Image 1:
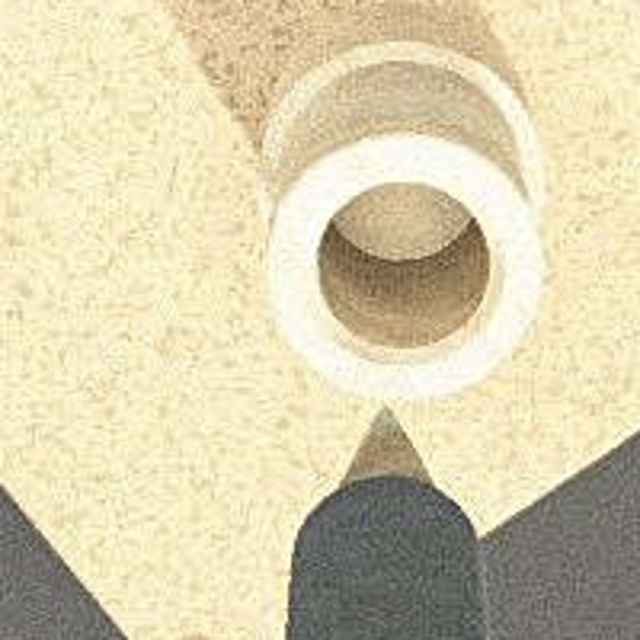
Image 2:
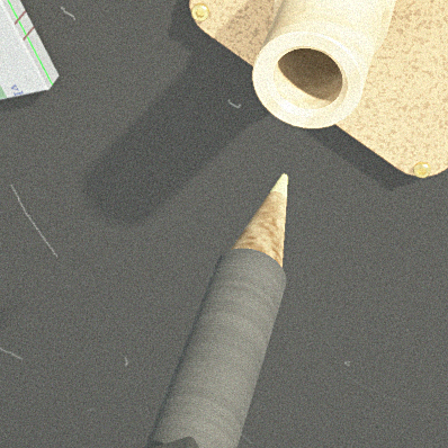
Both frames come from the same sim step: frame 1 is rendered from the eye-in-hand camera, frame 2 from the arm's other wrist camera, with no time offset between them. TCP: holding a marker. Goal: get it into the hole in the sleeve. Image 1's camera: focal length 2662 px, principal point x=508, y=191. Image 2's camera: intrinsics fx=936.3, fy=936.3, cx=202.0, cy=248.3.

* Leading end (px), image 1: x=385, y=414
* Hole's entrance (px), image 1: x=403, y=269
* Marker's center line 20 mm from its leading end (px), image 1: x=386, y=509
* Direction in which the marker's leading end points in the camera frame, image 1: [-0.05, -0.27, 0.96]
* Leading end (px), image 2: x=284, y=176
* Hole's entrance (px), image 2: x=306, y=82
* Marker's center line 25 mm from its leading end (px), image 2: x=256, y=256
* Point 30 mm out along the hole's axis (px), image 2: x=278, y=158
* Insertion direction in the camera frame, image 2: [0.27, -0.66, 0.70]
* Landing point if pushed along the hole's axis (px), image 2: x=315, y=86
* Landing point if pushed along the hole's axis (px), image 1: x=385, y=287

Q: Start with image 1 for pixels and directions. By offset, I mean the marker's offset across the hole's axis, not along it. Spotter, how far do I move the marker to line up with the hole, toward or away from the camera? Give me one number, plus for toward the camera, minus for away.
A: +1.7 mm

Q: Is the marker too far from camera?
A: Yes

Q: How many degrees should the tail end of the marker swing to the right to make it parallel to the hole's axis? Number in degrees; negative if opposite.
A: -0.2

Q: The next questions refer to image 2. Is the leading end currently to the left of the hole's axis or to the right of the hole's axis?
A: Right
